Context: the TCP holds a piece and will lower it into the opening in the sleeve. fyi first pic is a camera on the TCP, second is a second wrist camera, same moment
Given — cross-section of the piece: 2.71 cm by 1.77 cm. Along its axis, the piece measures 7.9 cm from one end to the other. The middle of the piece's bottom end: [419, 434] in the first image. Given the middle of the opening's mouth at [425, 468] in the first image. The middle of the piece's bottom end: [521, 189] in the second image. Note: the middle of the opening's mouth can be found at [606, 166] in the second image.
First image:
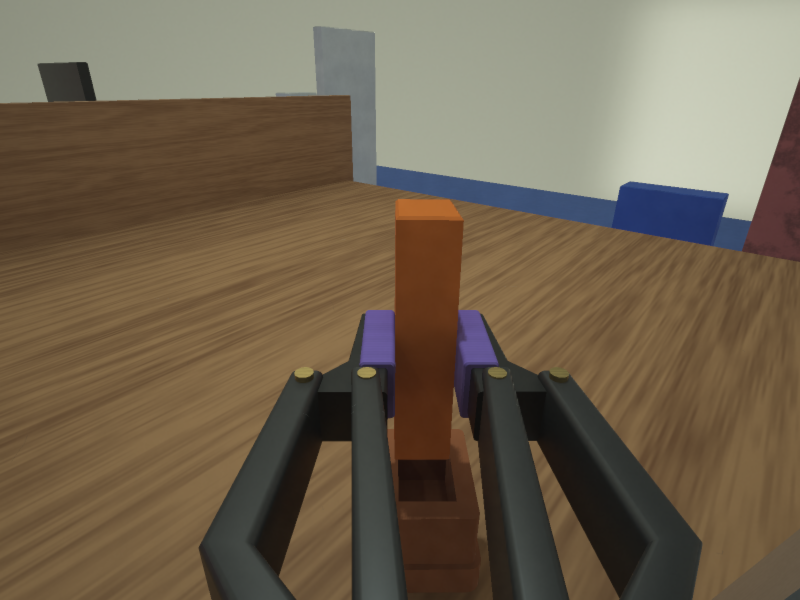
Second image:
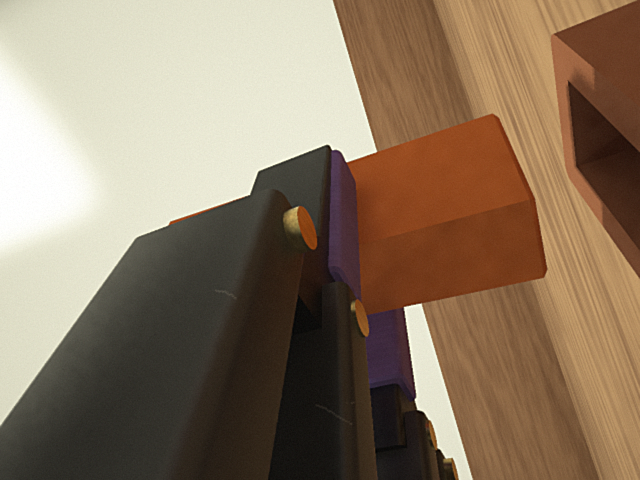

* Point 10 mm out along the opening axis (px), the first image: [425, 446]
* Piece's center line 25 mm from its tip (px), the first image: [421, 371]
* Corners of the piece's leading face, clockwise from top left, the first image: [396, 412], [439, 412], [446, 459], [396, 459]
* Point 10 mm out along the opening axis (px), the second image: [541, 186]
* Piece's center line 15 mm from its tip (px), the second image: [438, 212]
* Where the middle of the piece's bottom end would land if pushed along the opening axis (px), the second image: [597, 165]
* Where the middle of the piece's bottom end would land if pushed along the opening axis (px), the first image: [418, 461]

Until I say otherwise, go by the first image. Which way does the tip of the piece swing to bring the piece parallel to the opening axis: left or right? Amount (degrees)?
0°

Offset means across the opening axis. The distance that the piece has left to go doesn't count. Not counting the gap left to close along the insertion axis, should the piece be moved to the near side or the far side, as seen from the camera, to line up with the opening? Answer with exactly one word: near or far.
near

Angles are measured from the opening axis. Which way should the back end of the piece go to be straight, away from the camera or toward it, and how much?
Toward the camera, 3 degrees.

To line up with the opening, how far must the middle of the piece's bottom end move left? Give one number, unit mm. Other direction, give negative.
-2
